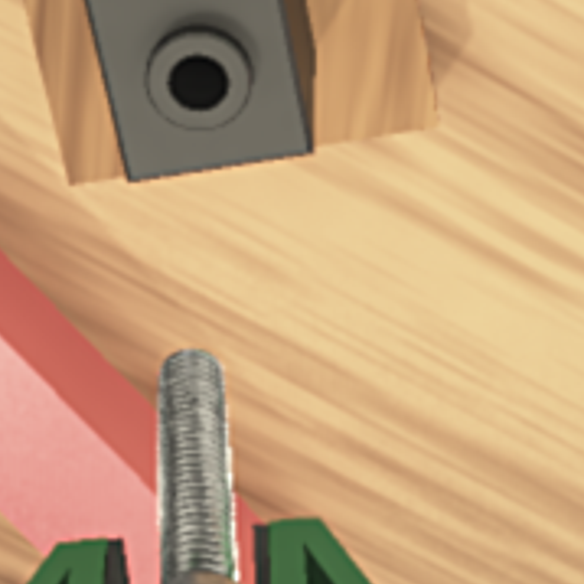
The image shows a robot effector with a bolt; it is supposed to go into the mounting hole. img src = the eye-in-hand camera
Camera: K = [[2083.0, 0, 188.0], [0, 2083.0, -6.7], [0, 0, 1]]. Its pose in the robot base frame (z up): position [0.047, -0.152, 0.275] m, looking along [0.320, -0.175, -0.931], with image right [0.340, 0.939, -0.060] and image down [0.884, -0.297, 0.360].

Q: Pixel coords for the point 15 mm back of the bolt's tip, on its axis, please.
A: (194, 469)
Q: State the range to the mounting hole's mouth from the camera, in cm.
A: 24.7 cm
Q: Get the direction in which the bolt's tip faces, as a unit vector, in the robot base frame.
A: [-0.01, -0.08, -1.00]
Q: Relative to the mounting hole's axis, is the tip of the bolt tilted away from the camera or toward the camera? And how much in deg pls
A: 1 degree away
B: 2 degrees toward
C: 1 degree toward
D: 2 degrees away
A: D
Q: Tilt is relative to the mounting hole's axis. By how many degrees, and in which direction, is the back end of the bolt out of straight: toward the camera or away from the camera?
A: 2°, toward the camera
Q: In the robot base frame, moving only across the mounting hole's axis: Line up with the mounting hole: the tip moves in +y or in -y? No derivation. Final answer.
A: -y
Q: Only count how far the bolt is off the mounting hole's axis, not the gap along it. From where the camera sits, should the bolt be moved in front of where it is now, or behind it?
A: behind
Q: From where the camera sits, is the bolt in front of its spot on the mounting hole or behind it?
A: in front
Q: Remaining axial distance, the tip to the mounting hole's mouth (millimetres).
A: 65.8 mm
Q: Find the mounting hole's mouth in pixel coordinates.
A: (198, 83)
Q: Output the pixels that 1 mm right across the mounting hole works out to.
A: 8.5
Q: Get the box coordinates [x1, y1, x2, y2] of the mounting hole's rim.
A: [167, 54, 229, 111]
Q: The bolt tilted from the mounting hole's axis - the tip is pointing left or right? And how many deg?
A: left, 4 degrees
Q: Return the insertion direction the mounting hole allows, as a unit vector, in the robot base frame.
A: [0.00, 0.00, -1.00]
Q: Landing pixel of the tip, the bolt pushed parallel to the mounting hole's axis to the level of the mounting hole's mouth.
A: (223, 79)
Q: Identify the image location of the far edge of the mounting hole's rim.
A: (194, 111)
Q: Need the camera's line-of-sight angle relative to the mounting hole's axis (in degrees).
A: 24 degrees
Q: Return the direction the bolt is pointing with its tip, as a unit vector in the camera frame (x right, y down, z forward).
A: [-0.02, -0.34, 0.94]
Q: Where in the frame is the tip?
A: (191, 375)
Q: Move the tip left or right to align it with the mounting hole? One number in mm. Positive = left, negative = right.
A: 2.9
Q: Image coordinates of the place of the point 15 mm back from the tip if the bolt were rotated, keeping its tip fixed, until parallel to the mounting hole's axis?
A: (180, 472)
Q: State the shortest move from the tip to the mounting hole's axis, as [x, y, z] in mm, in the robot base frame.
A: [-0.5, -3.0, 0.0]
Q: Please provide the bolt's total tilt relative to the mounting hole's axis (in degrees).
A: 5 degrees
